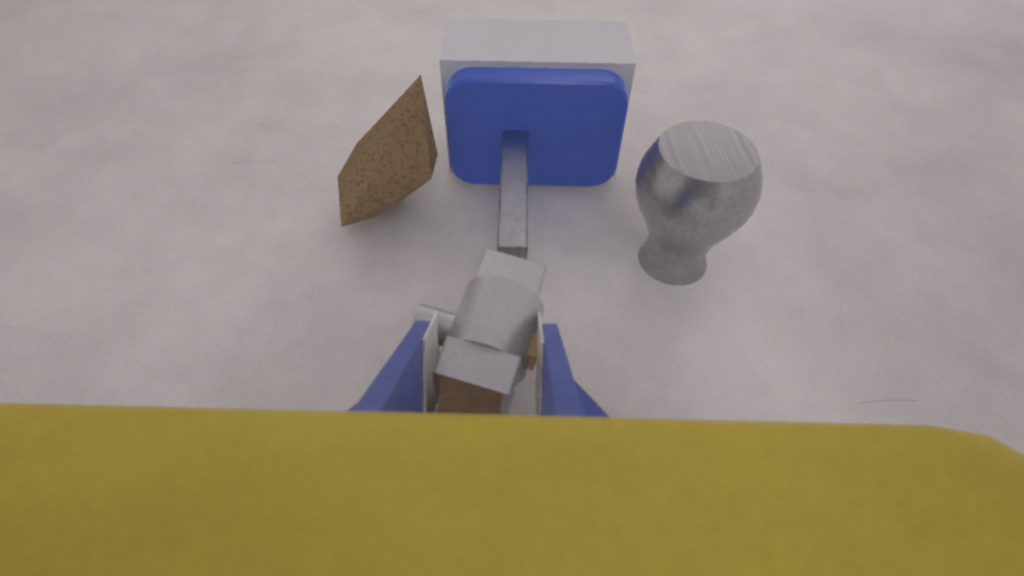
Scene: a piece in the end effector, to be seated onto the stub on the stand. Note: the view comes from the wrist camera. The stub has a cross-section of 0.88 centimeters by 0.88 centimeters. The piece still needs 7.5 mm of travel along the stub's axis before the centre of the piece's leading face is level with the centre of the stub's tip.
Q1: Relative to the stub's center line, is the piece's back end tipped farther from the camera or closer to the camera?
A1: farther

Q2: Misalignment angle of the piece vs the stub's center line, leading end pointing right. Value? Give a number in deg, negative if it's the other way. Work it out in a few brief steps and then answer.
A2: Leading end at x=514, y=272
30 mm back along its center line: x=480, y=370
If it were straight, that would be at x=511, y=366
The difference has a component of 31.2 px left
At about 4.07 px/mm, that's 31.2 / 4.07 = 7.7 mm
Its back end leans asin(7.7 / 30) = 15° that way, so its leading end points right
Answer: +15

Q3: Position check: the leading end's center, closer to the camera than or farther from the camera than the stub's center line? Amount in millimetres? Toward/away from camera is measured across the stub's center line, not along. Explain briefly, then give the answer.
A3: Leading end at x=514, y=272, stub at x=512, y=257
Gap along the axis ≈ 7.5 mm
Pushed straight on, it lands at x=514, y=252
Its miss has a component of 4.6 px closer to the camera
Scale that way ≈ 2.38 px/mm
Offset = 4.6 / 2.38 = 1.9 mm
Answer: 1.9 mm closer

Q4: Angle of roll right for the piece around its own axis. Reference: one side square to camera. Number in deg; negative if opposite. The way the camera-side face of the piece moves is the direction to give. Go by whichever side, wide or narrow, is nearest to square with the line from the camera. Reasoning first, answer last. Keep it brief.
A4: Across its leading end, its midline runs from x=484, y=264 to x=543, y=280
Square to the camera, that would run from x=484, y=262 to x=543, y=282
So it's rolled about 6° left
Answer: -6

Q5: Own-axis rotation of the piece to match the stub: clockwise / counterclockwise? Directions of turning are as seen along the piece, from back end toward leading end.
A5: counterclockwise

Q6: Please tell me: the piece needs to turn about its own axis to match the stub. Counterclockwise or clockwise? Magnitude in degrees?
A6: 4° counterclockwise
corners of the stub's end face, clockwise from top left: x=496, y=246, x=528, y=246, x=527, y=267, x=497, y=266
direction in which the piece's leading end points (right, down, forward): [0.28, -0.82, 0.50]
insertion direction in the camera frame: [0.02, -0.77, 0.64]
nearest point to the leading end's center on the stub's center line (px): x=511, y=277
